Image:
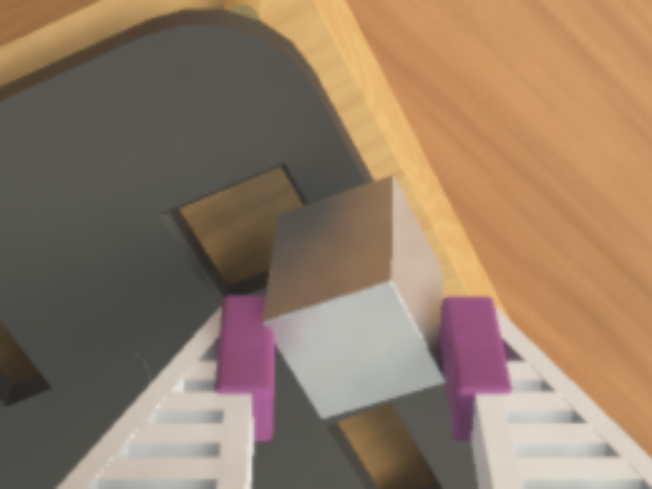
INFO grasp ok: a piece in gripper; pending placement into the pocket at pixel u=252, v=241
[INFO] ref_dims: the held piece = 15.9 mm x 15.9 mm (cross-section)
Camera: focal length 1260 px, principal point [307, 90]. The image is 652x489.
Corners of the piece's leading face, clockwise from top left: [278, 214], [393, 174], [442, 268], [330, 304]
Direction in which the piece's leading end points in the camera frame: [0.07, -0.50, 0.86]
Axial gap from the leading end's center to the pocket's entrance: 9.7 mm
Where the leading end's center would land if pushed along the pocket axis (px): [358, 199]

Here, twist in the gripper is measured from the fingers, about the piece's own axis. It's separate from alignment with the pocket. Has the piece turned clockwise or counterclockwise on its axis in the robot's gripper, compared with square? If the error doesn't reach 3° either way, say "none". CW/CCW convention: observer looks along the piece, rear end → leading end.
Counterclockwise

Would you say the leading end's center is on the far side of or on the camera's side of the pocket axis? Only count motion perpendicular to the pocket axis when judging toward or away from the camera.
Camera's side

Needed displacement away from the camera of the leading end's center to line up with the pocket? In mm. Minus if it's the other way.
6.8

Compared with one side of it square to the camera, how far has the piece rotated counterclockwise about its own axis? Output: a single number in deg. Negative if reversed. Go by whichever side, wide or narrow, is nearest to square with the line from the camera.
26

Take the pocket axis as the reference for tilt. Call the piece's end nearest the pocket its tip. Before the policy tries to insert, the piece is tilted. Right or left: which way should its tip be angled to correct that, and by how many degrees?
Left, 4 degrees

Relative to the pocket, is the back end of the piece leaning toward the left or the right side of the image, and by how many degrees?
Toward the left side, 4 degrees

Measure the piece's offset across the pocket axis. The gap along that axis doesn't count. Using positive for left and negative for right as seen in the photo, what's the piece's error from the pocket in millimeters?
-14.3 mm

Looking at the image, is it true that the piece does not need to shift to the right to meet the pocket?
Yes
